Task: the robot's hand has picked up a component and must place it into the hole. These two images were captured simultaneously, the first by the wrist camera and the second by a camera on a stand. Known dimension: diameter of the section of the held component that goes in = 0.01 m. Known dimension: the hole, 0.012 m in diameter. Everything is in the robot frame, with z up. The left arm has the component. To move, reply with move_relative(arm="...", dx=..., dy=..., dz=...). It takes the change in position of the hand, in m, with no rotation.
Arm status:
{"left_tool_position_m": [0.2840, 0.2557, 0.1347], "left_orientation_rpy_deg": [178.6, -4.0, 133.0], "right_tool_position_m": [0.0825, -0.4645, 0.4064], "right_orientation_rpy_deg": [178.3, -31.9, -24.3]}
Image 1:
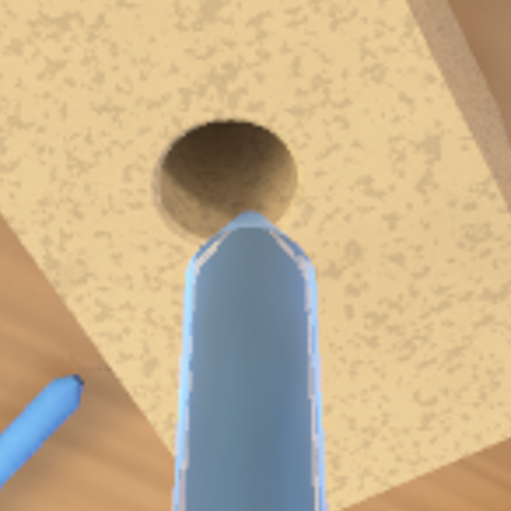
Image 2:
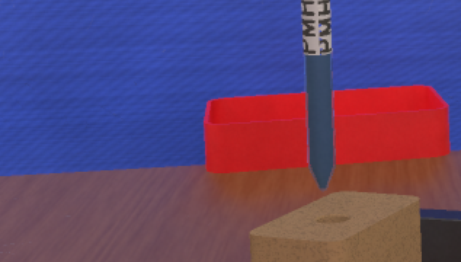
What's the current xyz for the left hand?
[0.2840, 0.2557, 0.1347]
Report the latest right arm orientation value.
[178.3, -31.9, -24.3]
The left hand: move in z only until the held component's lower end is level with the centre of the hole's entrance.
move_relative(arm="left", dx=0.0000, dy=0.0000, dz=-0.0108)
